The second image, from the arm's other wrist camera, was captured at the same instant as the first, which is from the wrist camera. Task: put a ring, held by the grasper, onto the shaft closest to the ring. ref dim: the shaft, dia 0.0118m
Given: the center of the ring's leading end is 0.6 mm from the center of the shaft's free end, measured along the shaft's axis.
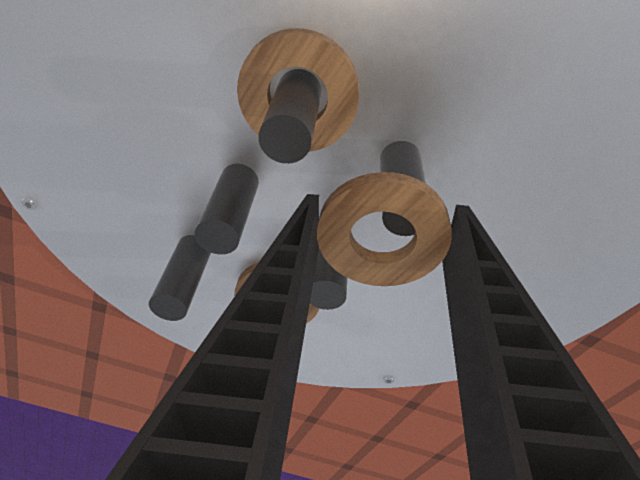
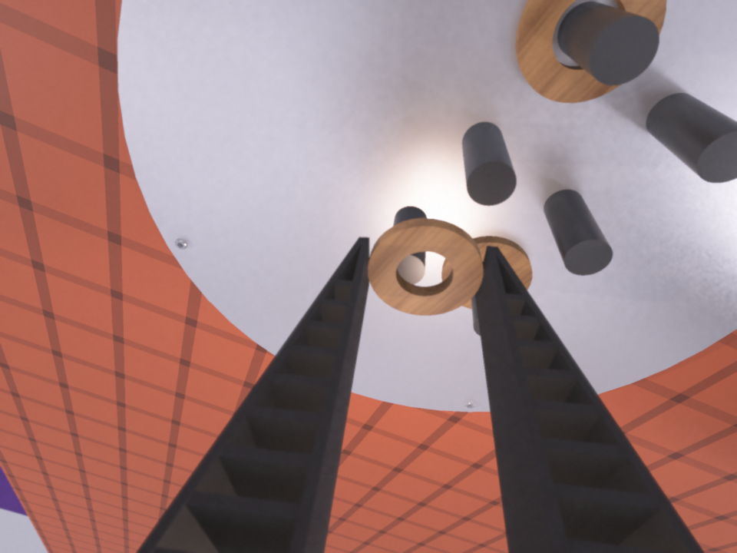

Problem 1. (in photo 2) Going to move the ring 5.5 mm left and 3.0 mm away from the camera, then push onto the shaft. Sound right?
Yes. It's already straight, so go ahead.
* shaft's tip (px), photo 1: (406, 217)
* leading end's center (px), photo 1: (383, 227)
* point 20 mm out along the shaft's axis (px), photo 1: (412, 273)
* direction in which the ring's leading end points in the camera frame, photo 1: [0.11, -0.63, 0.77]
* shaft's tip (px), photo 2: (405, 270)
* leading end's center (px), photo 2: (424, 265)
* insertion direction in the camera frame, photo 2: [0.14, -0.63, 0.77]
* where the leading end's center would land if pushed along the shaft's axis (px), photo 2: (424, 264)
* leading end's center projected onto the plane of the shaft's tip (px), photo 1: (382, 225)
